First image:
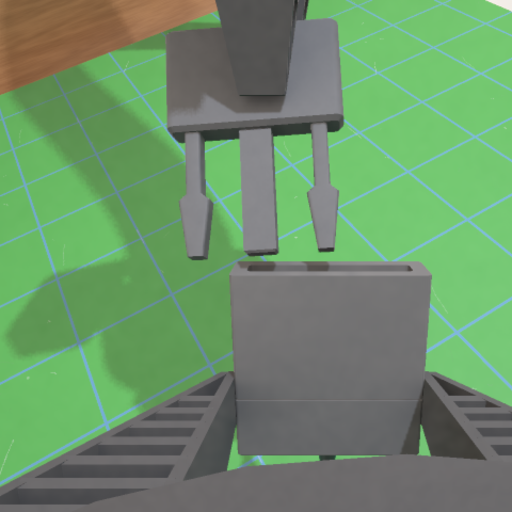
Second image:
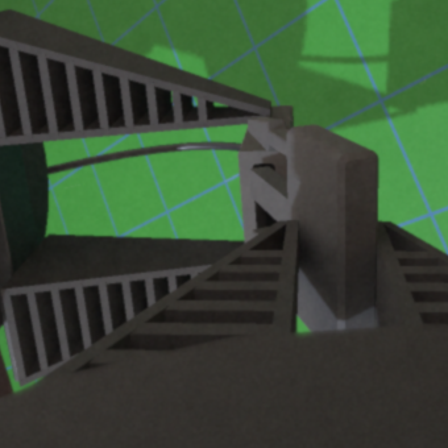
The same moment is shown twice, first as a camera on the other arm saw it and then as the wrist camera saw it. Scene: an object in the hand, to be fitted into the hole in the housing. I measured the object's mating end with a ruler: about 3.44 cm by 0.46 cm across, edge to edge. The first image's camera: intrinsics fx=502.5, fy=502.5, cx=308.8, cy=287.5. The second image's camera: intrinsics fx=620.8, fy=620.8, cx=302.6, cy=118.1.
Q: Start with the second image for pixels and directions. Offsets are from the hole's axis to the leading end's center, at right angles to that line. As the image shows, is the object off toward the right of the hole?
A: No
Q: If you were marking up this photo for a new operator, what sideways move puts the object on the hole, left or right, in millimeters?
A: Right, 4.3 mm
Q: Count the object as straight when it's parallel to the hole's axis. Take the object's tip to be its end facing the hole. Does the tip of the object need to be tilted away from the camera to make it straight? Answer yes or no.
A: no
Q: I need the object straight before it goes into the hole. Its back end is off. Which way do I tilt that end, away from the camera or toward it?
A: Away from the camera.
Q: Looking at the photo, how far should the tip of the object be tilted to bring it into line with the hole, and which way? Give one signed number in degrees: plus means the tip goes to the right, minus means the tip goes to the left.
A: 22.8°
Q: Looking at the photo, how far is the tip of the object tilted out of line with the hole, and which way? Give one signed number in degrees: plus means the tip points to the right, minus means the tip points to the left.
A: -22.8°
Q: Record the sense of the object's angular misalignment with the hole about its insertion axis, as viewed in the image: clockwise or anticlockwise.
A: clockwise
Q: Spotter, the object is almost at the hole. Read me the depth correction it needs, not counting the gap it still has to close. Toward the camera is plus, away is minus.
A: -13.9 mm
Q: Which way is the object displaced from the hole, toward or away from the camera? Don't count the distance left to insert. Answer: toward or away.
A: toward
